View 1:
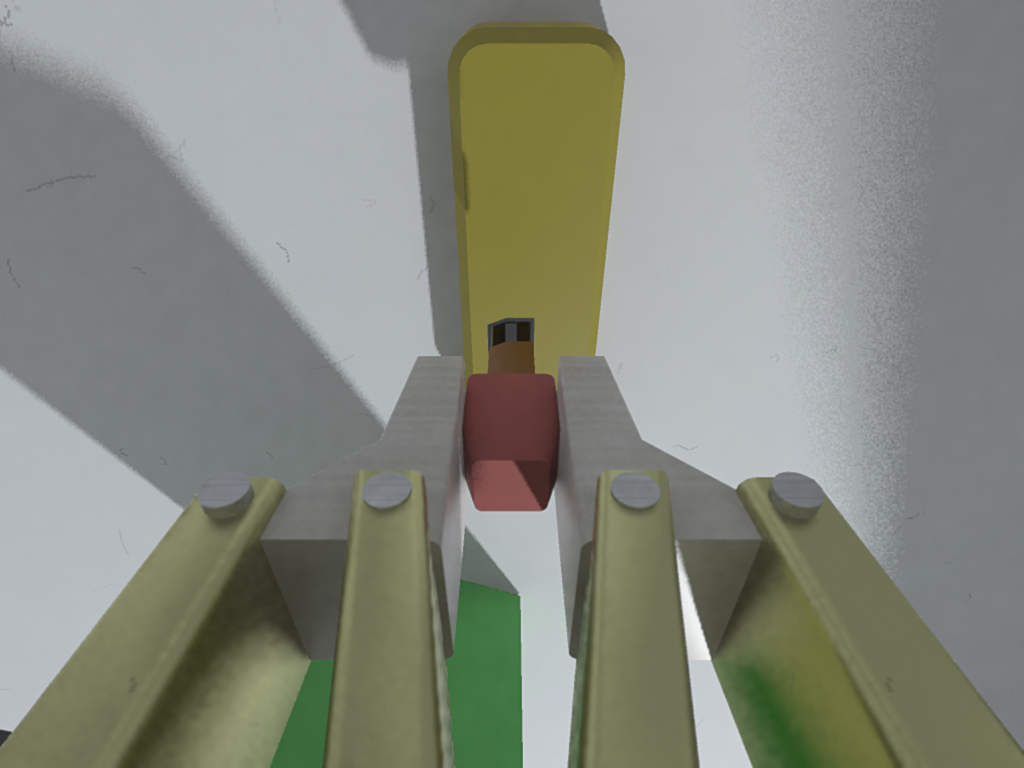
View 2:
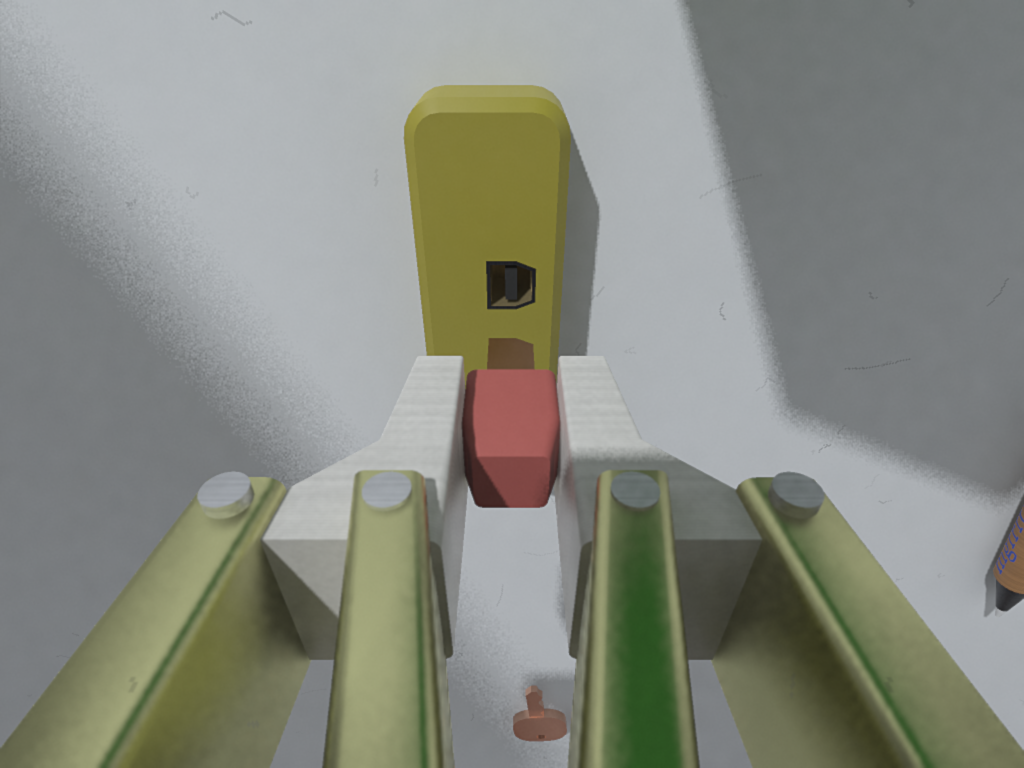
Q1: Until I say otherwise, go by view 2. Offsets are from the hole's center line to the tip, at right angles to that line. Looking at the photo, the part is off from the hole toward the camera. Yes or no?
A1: No

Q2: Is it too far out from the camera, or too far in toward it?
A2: Too far out from the camera, 5 mm.
